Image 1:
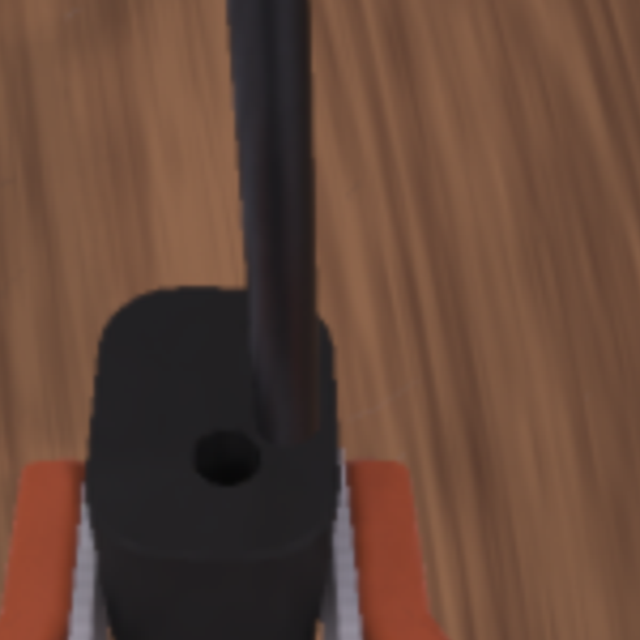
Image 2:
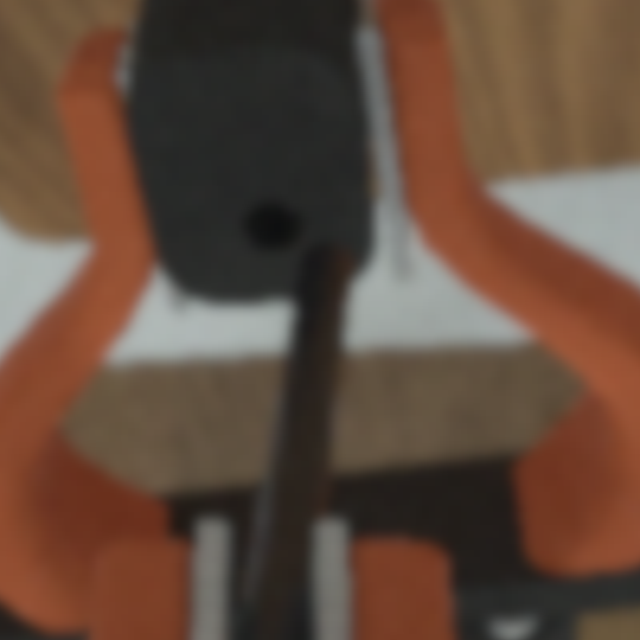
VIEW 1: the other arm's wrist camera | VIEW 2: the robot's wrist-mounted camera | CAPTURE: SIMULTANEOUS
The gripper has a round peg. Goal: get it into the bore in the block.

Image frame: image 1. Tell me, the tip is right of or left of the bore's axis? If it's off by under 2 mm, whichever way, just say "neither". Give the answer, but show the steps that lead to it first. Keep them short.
Tip at (286, 423), bore at (227, 456)
Gap along the axis ≈ 5.2 mm
Pushed straight in, it lands at (283, 463)
Its miss has a component of 56.9 px right
Scale that way ≈ 13.34 px/mm
Offset = 56.9 / 13.34 = 4.3 mm
=> right
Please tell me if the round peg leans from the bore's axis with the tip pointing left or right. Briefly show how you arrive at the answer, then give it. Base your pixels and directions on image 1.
Tip at (286, 423)
30 mm back along its center line: (269, 37)
If it were straight, that would be at (312, 80)
The difference has a component of 43.0 px left
At about 18.98 px/mm, that's 43.0 / 18.98 = 2.3 mm
Its tail end leans asin(2.3 / 30) = 4° that way, so its tip points right
=> right
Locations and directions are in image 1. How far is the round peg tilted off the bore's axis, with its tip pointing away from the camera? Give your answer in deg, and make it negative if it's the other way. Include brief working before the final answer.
If it were straight, the round peg would be seen about 36° from end-on
It's seen about 44° from end-on
Its tail end leans 44 - 36 = 8° farther from the camera, so its tip points closer to the camera
=> -8
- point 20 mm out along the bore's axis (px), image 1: (228, 272)
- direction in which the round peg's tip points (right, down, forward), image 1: [0.07, 0.67, 0.74]
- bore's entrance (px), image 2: (274, 227)
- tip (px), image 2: (326, 265)
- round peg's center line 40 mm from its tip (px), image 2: (282, 580)
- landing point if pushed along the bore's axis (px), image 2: (325, 227)
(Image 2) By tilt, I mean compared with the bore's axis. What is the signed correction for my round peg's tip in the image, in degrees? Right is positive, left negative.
-5°
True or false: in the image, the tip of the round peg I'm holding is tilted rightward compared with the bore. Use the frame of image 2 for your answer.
True
